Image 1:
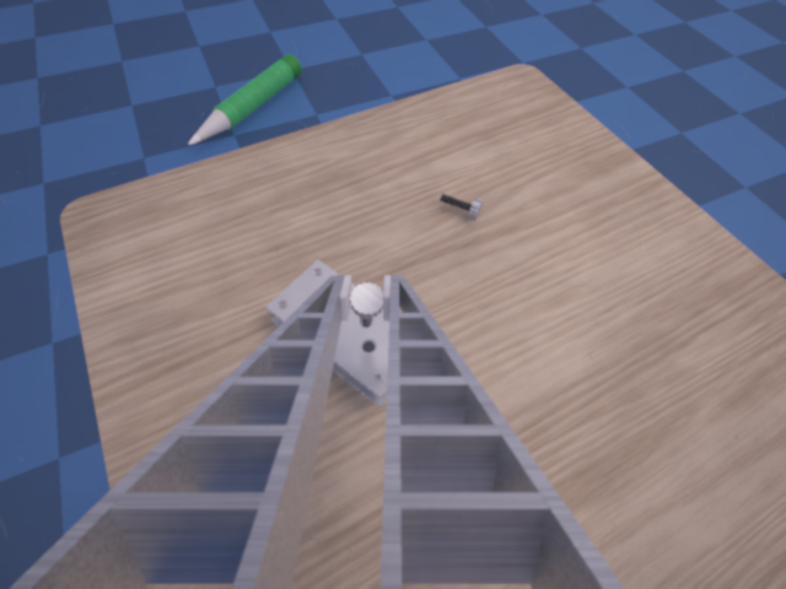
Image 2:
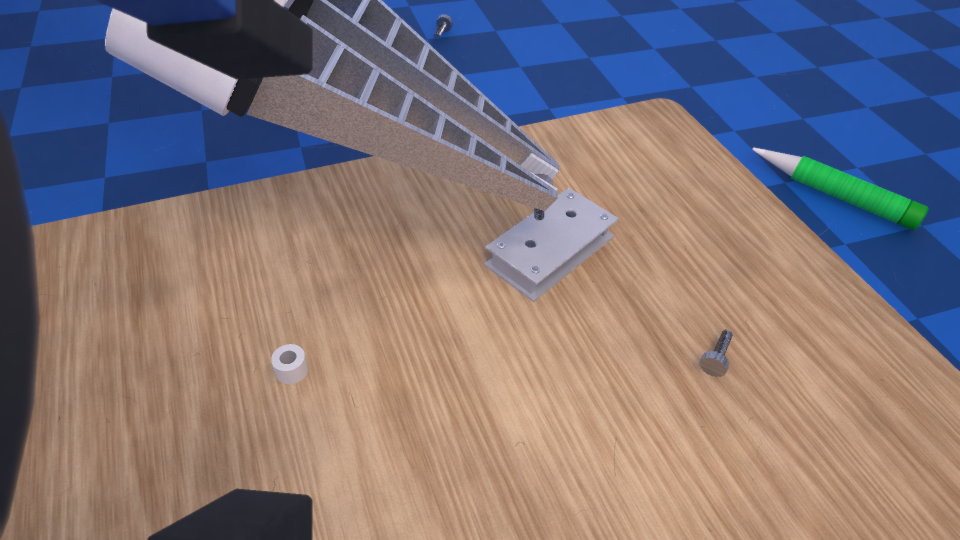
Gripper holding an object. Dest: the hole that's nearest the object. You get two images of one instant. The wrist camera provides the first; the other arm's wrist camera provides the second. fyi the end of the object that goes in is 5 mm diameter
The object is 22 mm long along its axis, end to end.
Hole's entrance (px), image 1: (368,345)
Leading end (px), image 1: (366,322)
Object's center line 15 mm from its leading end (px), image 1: (367,306)
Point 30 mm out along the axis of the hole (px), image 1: (366,311)
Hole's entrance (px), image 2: (530,242)
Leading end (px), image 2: (539,217)
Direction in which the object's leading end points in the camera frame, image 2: [0.06, 0.65, 0.76]
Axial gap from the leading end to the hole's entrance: 17 mm
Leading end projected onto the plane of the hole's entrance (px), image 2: (535,242)
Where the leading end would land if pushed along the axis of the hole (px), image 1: (367,340)
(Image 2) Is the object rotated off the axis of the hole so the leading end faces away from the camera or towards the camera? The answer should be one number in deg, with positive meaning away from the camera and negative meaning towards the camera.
4
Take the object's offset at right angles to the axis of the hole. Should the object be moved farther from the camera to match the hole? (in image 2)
No
